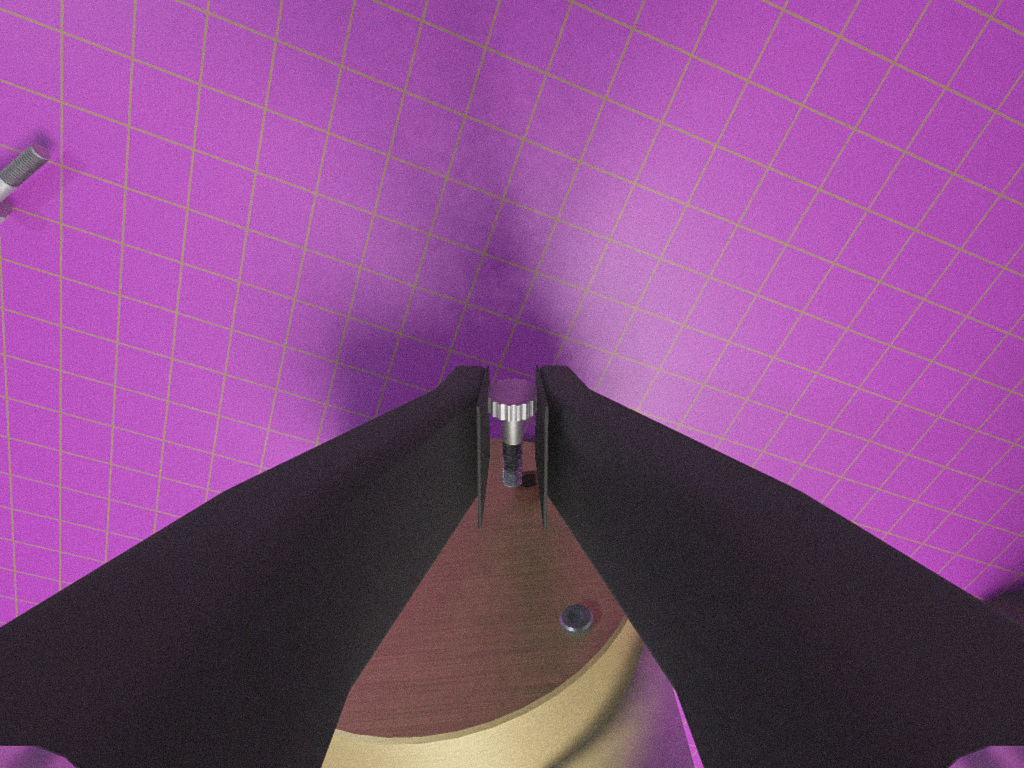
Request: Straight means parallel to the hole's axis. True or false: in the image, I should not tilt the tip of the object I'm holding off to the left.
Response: True

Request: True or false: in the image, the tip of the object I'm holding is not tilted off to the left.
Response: False

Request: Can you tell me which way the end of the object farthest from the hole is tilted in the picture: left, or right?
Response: Right

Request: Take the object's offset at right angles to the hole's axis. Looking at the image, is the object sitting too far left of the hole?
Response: Yes

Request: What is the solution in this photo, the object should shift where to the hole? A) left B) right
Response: B

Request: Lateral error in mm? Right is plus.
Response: -4.2 mm

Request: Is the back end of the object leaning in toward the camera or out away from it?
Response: toward

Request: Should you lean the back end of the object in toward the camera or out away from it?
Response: away

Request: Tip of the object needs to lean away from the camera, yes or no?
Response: No
